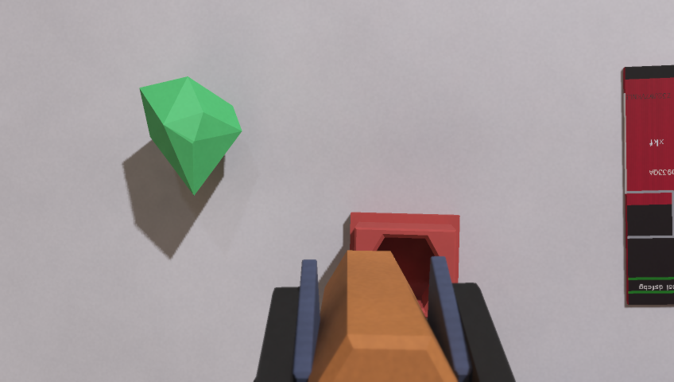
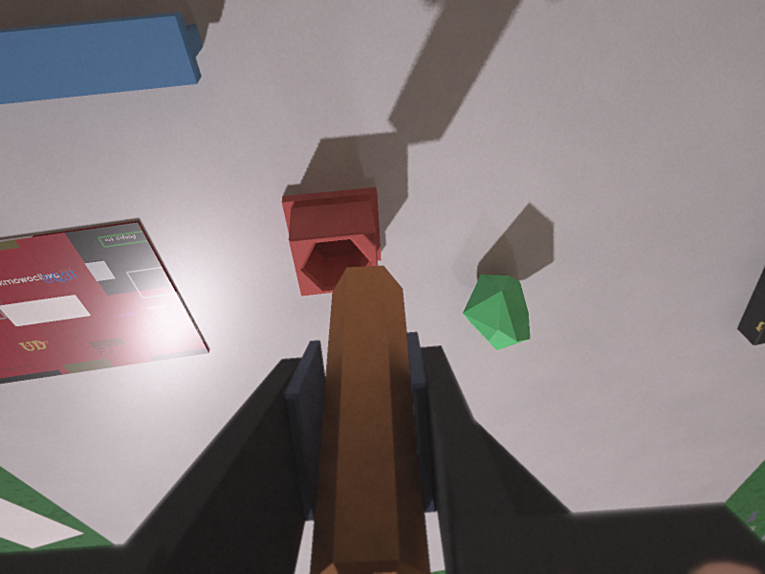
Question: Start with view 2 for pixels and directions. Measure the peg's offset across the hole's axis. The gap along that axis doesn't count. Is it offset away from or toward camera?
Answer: Toward
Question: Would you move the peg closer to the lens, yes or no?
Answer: No
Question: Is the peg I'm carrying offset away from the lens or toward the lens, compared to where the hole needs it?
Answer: It's offset toward the lens.
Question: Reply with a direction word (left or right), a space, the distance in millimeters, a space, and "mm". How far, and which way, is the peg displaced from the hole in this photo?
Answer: right 7 mm
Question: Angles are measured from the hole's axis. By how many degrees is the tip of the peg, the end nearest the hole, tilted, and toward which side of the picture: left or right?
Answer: 5° to the right
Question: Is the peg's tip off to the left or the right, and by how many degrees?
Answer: The right, 5°
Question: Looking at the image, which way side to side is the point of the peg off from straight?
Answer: Right
